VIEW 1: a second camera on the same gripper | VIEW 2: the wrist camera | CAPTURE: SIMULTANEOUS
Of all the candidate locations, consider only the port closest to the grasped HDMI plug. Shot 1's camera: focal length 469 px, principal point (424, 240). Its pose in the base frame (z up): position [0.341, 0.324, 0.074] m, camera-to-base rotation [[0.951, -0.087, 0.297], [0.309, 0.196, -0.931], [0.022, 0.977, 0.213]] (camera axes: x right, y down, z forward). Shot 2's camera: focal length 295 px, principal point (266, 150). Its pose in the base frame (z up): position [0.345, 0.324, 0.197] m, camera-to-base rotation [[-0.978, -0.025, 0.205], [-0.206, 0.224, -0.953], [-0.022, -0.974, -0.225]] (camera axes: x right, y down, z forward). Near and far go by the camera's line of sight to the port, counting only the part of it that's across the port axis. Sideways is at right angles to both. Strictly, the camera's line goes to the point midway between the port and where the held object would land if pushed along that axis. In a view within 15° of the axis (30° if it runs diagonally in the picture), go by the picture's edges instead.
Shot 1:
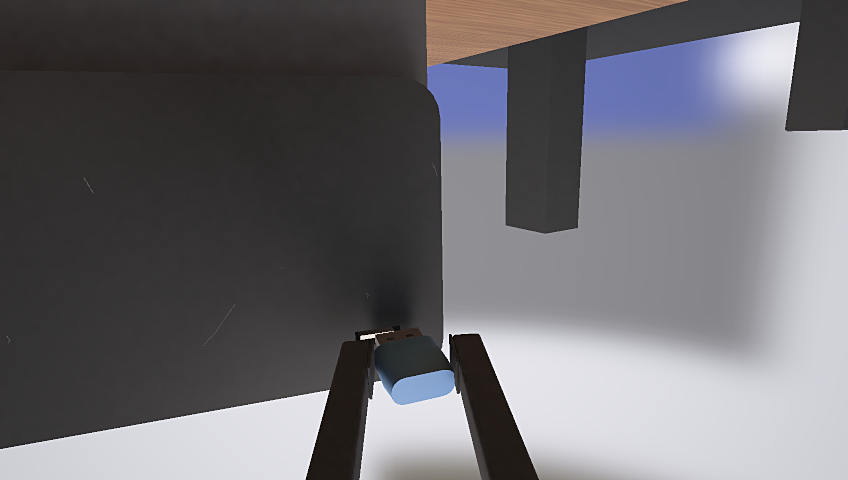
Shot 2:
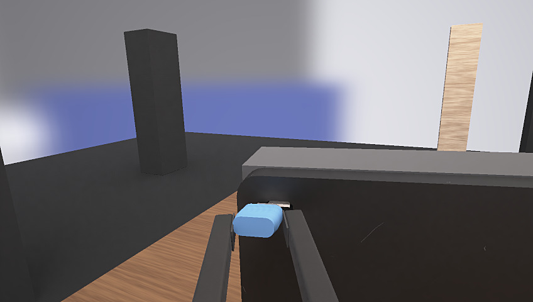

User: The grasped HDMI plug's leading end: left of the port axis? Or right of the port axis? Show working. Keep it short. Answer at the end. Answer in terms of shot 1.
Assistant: Tip at (396, 336), port at (378, 336)
Gap along the axis ≈ 2.7 mm
Pushed straight in, it lands at (394, 333)
Its miss has a component of 15.1 px right
Scale that way ≈ 3.16 px/mm
Offset = 15.1 / 3.16 = 4.8 mm
Answer: Right
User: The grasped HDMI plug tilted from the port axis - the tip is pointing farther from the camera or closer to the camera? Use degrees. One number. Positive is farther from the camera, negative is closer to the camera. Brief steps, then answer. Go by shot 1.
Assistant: If it were straight, the grasped HDMI plug would be seen about 27° from end-on
It's seen about 34° from end-on
Its back end leans 34 - 27 = 7° farther from the camera, so its tip points closer to the camera
Answer: -7
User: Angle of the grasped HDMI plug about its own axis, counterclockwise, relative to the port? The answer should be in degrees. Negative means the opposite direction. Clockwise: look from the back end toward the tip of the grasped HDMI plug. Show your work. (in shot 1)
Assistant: Across its tip, its midline runs from (374, 340) to (417, 332)
Matched to the port, that would run from (374, 340) to (417, 333)
So it's rolled about 1° counterclockwise
Answer: 1
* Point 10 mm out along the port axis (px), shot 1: (385, 349)
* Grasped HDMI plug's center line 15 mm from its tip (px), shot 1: (410, 362)
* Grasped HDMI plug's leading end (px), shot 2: (267, 207)
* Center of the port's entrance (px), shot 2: (278, 205)
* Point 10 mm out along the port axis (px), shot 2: (275, 214)
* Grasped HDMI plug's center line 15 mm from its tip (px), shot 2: (260, 217)
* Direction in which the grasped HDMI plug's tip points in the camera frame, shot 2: [0.22, -0.11, 0.97]
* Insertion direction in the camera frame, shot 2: [0.21, -0.22, 0.95]
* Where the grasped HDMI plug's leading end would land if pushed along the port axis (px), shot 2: (268, 205)
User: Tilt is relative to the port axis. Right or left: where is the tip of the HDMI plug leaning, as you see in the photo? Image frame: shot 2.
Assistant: right
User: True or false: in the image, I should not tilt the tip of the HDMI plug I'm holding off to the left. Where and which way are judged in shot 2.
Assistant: False
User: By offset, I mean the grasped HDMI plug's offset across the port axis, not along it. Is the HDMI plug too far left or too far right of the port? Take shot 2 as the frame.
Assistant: left
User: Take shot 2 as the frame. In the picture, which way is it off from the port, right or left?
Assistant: left
